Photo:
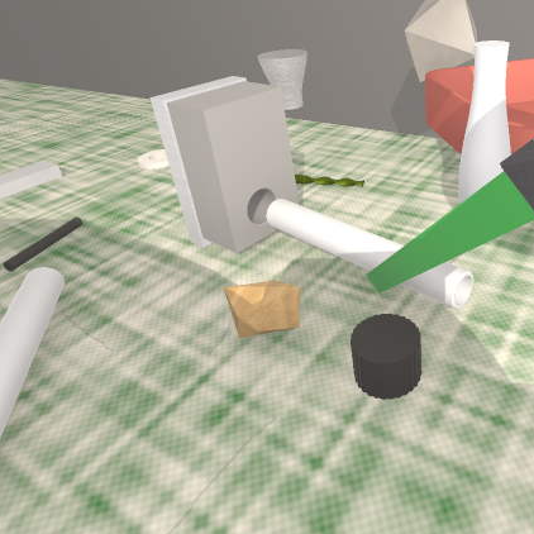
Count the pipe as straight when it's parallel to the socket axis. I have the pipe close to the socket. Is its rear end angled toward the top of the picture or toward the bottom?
Bottom

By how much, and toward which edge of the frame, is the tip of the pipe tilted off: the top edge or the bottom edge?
2.0° toward the top edge

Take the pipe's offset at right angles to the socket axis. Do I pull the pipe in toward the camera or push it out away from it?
Pull it in toward the camera, 5.4 mm.

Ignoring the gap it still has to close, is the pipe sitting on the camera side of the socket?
No

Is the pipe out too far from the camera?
Yes

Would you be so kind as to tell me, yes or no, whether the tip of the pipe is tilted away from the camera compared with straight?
Yes

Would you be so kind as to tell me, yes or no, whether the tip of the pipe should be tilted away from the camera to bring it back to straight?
No

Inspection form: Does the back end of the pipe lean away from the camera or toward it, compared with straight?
The back end leans 2.7° toward the camera.
